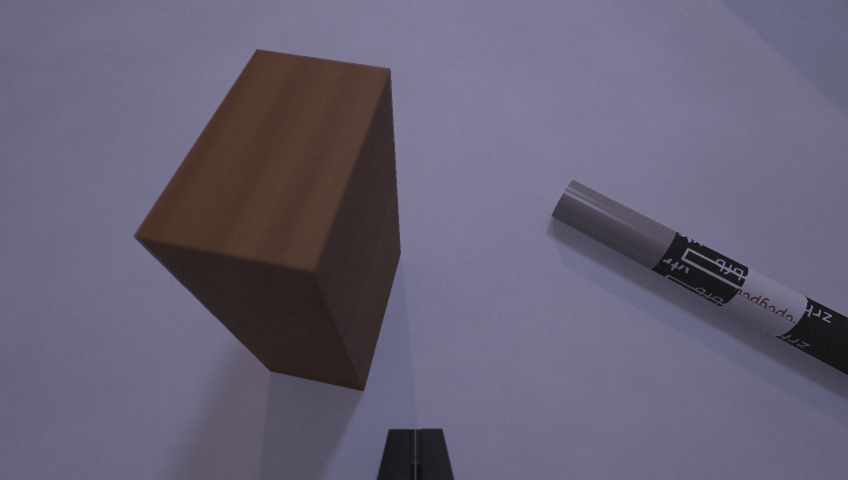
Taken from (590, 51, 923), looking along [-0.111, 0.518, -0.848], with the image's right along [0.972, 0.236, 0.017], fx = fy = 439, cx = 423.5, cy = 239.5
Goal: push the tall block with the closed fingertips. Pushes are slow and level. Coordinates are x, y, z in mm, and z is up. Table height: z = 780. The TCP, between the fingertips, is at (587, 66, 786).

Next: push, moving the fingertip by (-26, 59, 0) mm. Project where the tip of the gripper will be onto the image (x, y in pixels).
(384, 256)

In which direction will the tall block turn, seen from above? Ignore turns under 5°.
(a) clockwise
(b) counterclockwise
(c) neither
b

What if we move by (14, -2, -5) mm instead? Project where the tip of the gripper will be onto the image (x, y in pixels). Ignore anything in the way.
(462, 472)

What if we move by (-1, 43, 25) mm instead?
(450, 277)
